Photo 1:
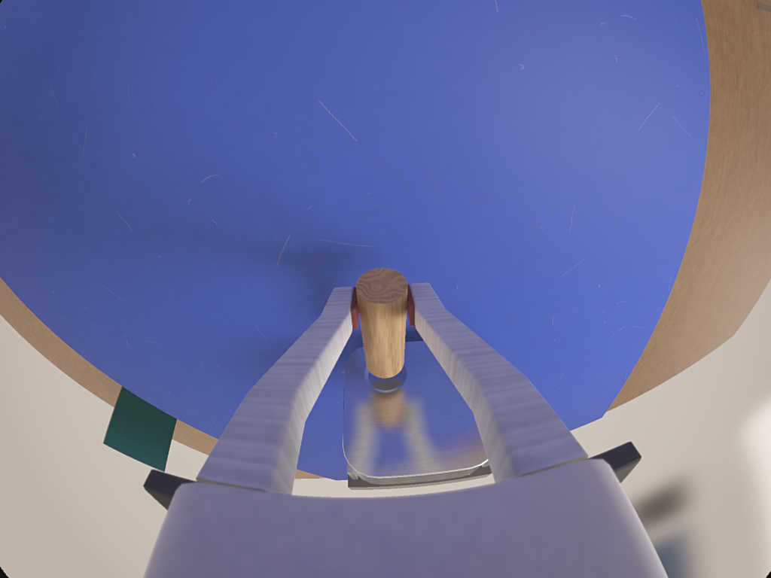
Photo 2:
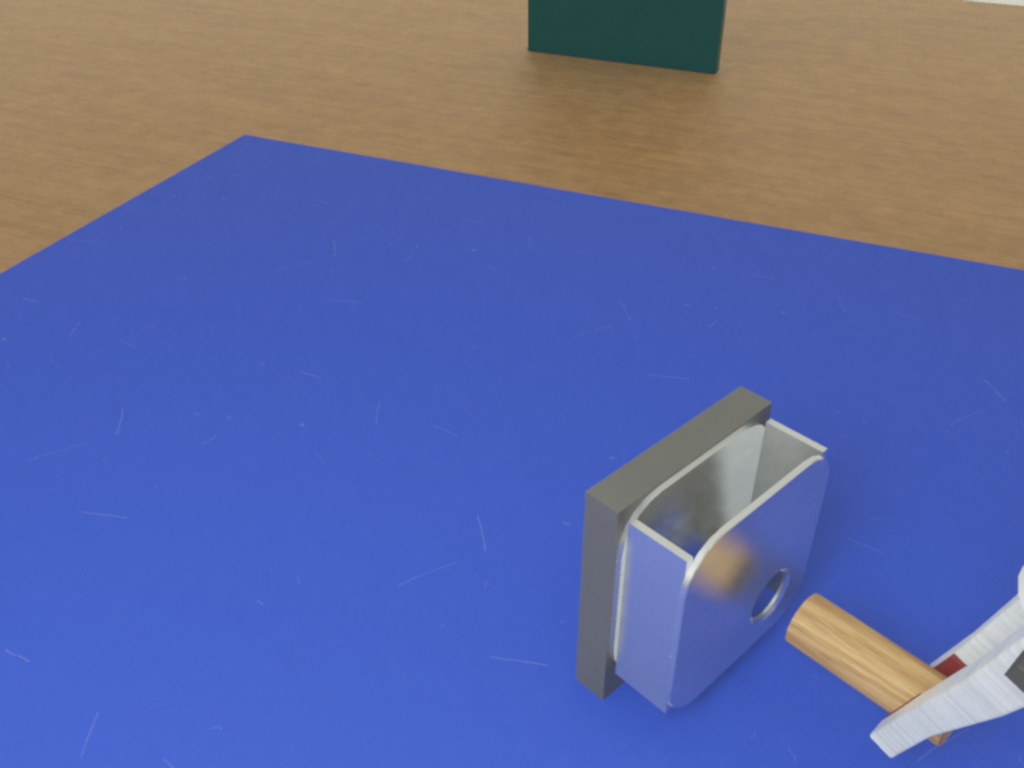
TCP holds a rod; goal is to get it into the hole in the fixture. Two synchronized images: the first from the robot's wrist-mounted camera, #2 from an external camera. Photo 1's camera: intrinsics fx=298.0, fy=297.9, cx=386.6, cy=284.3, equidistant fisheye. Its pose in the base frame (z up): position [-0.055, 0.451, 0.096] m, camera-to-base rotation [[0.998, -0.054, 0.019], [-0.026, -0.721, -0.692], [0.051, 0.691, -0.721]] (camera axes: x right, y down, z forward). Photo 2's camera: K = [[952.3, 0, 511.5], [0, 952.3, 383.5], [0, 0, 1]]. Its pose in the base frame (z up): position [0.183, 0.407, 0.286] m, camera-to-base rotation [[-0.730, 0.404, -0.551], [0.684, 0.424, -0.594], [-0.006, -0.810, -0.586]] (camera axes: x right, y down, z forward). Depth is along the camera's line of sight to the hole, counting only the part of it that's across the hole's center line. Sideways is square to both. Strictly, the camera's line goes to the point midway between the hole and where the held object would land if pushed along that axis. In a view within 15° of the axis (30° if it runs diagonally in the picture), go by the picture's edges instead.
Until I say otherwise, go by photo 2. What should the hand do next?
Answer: It's lined up and straight, so push it straight in.
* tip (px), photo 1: (384, 361)
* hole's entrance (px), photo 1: (385, 373)
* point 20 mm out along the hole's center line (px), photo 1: (384, 355)
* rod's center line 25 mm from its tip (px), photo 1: (383, 335)
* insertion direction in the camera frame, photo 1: [0.03, 0.72, 0.69]
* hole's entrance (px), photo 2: (770, 596)
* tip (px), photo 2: (802, 617)
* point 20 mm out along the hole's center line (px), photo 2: (816, 627)
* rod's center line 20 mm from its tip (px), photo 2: (850, 649)
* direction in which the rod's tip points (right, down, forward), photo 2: [-0.68, -0.43, 0.60]
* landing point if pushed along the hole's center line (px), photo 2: (770, 596)
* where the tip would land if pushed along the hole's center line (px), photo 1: (385, 373)
